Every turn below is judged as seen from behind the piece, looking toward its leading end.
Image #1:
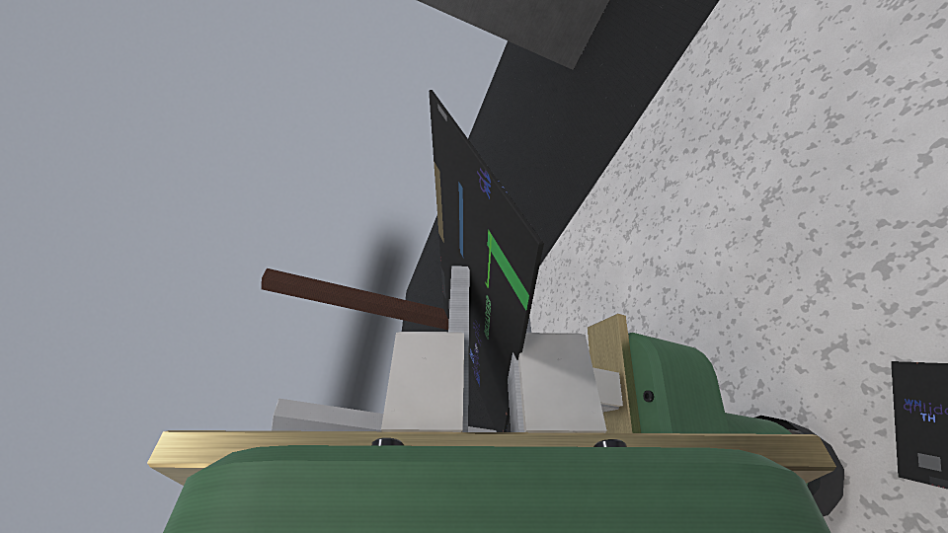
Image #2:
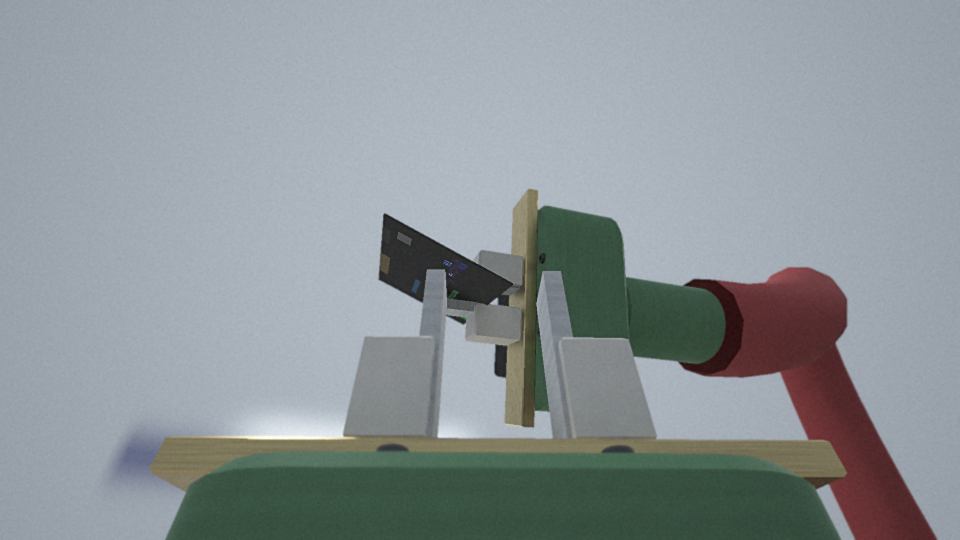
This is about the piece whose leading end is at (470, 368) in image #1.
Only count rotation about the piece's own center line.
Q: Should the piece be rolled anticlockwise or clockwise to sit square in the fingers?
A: clockwise
